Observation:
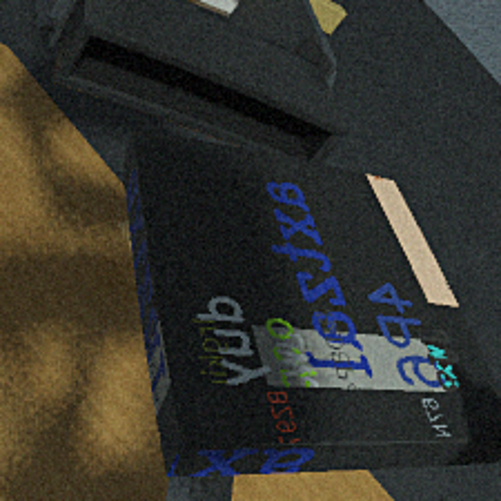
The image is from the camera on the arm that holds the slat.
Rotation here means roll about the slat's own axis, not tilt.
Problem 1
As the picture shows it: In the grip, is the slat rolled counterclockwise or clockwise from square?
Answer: Clockwise
